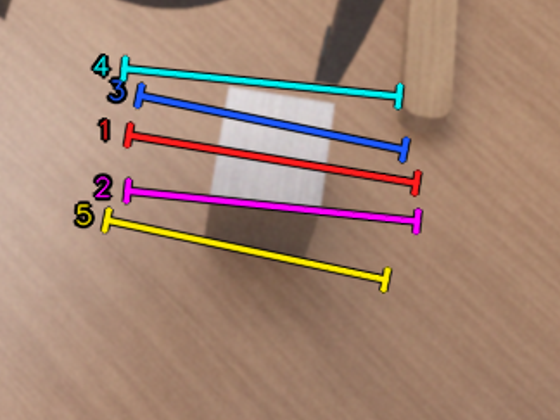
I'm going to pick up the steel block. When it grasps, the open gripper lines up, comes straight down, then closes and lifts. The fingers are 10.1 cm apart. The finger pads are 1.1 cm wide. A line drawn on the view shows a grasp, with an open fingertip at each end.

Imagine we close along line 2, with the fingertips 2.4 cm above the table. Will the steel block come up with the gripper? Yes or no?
Yes
